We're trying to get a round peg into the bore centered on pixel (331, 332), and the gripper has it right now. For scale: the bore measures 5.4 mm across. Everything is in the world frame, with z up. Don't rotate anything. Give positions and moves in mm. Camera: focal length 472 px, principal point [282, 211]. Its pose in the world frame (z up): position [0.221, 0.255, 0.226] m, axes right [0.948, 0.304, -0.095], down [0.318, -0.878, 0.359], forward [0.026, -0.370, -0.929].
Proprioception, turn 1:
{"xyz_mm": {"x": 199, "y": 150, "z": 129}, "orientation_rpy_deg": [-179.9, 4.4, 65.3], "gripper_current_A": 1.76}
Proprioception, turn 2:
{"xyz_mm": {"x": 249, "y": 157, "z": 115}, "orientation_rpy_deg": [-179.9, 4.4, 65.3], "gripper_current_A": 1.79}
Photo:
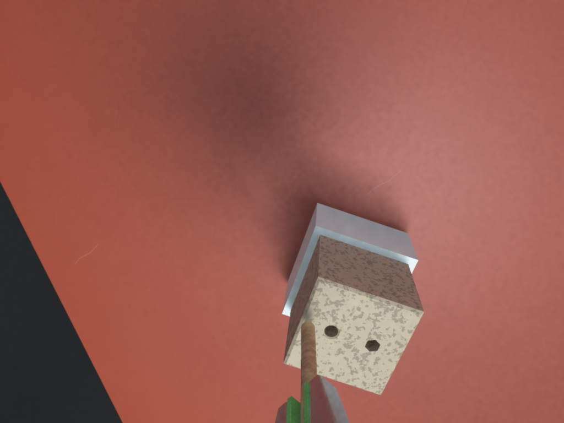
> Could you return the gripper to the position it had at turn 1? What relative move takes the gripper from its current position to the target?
{"x": -50, "y": -7, "z": 14}
